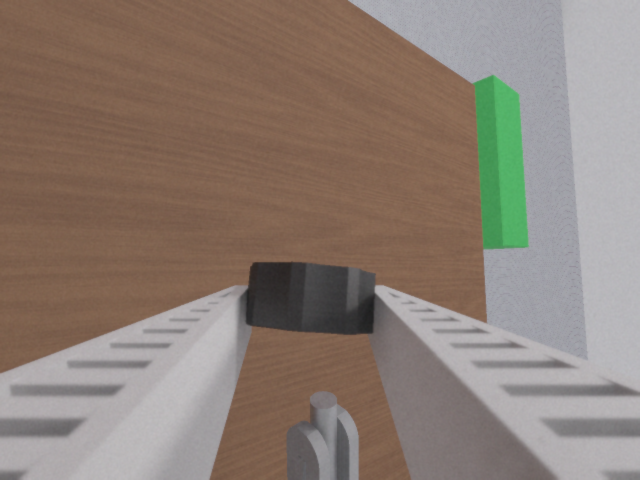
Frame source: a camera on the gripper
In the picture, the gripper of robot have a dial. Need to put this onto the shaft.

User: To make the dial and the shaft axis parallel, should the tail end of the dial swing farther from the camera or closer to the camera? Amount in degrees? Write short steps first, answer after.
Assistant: If it were straight, the dial would be seen about 64° from end-on
It's seen about 87° from end-on
Its tail end leans 87 - 64 = 23° farther from the camera, so its leading end points closer to the camera
Answer: 23° closer

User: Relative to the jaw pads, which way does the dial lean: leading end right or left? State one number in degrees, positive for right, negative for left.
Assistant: -4

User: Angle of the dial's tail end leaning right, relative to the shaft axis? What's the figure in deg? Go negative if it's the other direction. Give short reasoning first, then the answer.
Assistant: Leading end at [307, 327]
10 mm back along its center line: [310, 284]
If it were straight, that would be at [306, 286]
The difference has a component of 3.7 px right
At about 4.32 px/mm, that's 3.7 / 4.32 = 0.9 mm
Its tail end leans asin(0.9 / 10) = 5° that way, so its leading end points left
Answer: 5

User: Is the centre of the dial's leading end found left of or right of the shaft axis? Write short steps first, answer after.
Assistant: Leading end at [307, 327], shaft at [323, 399]
Gap along the axis ≈ 25.1 mm
Pushed straight on, it lands at [309, 421]
Its miss has a component of 14.3 px left
Scale that way ≈ 3.88 px/mm
Offset = 14.3 / 3.88 = 3.7 mm
Answer: Left

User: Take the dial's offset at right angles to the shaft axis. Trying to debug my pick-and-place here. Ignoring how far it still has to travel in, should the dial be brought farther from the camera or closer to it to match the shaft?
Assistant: Farther

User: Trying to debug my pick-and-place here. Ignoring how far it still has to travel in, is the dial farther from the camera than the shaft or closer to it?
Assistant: Closer
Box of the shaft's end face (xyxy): [309, 391, 337, 409]
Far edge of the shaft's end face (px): [323, 391]
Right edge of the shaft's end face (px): [337, 399]
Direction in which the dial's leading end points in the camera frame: [-0.08, 0.98, -0.18]
